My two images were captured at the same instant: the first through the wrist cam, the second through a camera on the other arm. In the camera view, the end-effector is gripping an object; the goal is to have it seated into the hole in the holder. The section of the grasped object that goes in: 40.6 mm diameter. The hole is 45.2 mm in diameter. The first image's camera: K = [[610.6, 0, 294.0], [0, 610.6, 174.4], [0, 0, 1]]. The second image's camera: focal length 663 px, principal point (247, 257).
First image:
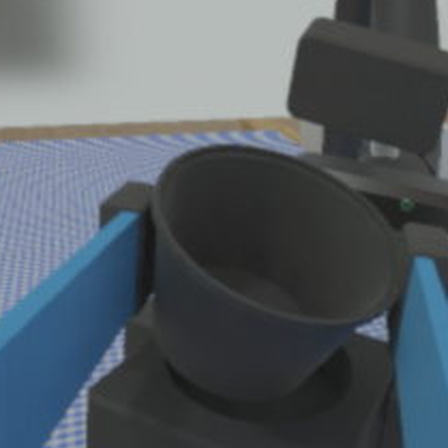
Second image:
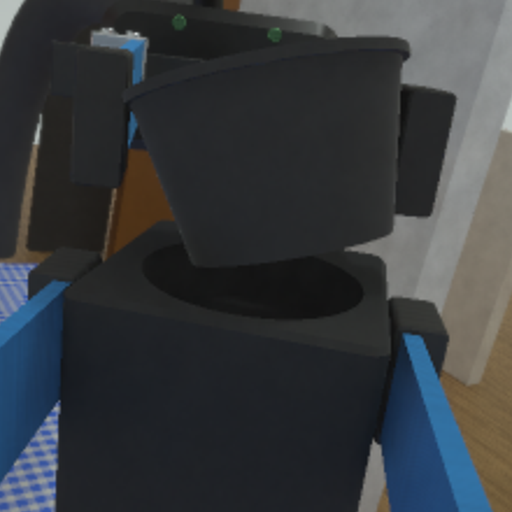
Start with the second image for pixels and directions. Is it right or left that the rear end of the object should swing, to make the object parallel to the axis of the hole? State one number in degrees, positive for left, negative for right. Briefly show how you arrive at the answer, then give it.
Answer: Leading end at (291, 245)
30 mm back along its center line: (266, 95)
If it were straight, that would be at (314, 93)
The difference has a component of 47.0 px left
At about 5.22 px/mm, that's 47.0 / 5.22 = 9.0 mm
Its rear end leans asin(9.0 / 30) = 17° that way, so its leading end points right
Answer: -17
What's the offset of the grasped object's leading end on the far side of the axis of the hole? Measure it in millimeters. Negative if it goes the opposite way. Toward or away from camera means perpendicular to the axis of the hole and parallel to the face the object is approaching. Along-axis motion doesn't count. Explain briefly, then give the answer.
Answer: The second image: leading end at (291, 245), hole at (253, 274)
The first image: leading end at (235, 326), hole at (260, 358)
Let g be the gap along the axis, d the offset away from the second image's camera, and s the offset to the right in the second image
s ≈ 6.8 mm
In the second image it looks 6.8 mm out along the axis: 0.95 g + 0.32 d - 0.01 s = 6.8
In the first image it looks 6.4 mm out along the axis: 0.82 g - 0.55 d + 0.15 s = 6.4
Solving: g = 7.0 mm, d = 0.7 mm
Answer: 0.7
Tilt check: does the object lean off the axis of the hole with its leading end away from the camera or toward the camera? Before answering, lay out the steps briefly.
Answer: If it were straight, the object would be seen about 74° from end-on
It's seen about 84° from end-on
Its rear end leans 84 - 74 = 10° away from the camera, so its leading end points toward the camera
Answer: toward
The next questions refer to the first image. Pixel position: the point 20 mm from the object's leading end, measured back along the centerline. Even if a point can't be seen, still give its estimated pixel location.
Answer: (263, 267)
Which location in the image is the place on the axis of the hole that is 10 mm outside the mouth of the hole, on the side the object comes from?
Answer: (265, 321)
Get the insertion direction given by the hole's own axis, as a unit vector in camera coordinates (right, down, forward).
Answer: [-0.12, 0.95, 0.30]
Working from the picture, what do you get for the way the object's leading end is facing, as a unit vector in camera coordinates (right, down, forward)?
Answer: [-0.36, 0.79, 0.50]
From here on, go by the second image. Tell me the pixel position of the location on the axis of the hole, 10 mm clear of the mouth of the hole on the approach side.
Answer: (259, 227)
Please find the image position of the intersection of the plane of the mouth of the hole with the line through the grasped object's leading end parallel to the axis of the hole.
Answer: (286, 278)
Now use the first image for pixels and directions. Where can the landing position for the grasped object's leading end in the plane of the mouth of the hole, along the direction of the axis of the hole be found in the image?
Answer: (233, 351)
